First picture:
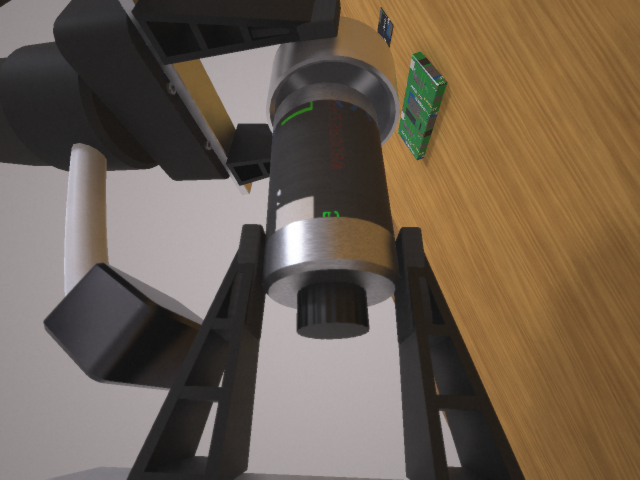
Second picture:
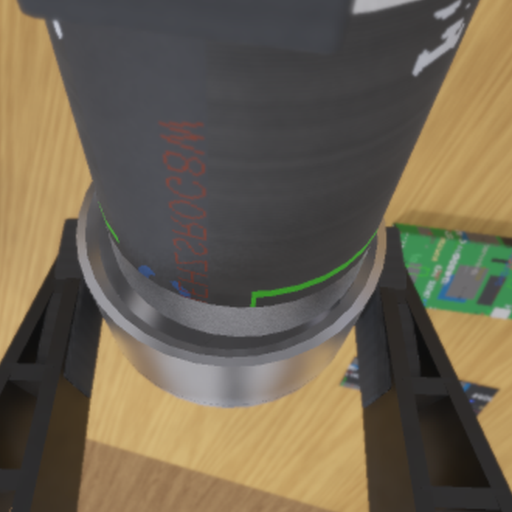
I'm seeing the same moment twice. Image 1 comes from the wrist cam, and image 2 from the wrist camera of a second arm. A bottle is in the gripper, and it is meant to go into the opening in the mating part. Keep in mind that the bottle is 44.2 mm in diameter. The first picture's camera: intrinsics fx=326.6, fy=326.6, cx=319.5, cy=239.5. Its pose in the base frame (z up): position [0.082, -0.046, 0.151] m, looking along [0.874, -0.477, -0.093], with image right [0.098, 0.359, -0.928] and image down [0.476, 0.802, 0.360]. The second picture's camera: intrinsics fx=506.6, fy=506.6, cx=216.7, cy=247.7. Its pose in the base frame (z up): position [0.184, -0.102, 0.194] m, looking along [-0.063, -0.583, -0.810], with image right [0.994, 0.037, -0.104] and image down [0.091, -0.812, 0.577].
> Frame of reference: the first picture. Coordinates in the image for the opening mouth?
[332, 119]
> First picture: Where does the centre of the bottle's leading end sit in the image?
[325, 125]
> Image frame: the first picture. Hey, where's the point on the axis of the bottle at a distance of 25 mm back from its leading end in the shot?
[327, 170]
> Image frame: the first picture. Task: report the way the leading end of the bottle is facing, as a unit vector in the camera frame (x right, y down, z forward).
[-0.02, -0.88, 0.48]
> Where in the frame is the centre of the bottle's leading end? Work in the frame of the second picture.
[238, 226]
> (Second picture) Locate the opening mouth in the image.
[230, 217]
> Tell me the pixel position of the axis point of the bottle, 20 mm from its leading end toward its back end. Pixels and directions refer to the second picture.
[243, 144]
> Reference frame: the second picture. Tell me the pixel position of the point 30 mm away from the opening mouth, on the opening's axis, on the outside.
[234, 89]
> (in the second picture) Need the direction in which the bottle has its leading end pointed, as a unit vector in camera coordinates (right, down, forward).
[0.00, 0.56, 0.83]
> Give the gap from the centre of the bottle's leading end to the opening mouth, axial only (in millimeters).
1.7
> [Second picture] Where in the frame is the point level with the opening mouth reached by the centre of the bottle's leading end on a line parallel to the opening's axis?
[237, 231]
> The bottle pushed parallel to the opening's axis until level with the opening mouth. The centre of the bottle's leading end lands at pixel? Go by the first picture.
[325, 122]
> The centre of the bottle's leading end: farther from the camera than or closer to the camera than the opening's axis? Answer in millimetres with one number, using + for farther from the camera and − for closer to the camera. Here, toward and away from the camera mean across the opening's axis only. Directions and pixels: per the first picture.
1.9
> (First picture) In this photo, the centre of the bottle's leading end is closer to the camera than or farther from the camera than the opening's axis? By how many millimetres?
1.9 mm farther
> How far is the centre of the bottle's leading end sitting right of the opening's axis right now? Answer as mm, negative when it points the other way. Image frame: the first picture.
-2.8
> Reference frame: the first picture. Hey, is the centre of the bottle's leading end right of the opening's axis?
No
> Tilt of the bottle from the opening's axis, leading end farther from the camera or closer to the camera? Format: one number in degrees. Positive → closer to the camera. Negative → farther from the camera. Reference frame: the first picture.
0
